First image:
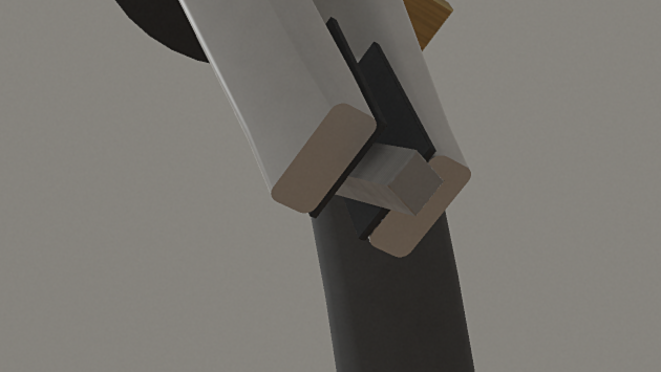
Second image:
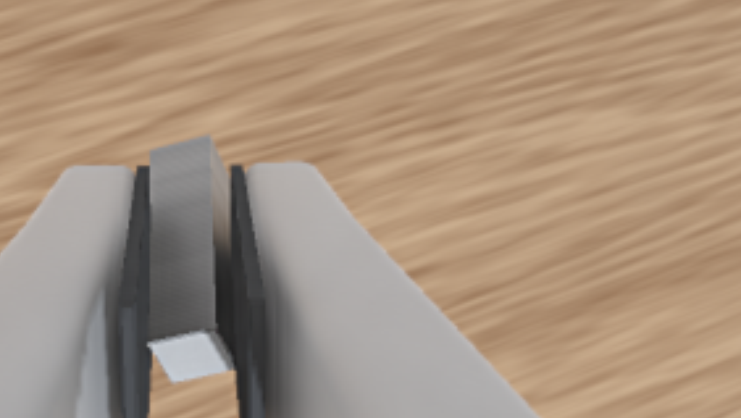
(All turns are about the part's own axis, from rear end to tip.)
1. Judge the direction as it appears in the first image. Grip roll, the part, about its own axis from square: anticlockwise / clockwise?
clockwise
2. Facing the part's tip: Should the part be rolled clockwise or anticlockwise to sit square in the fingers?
anticlockwise
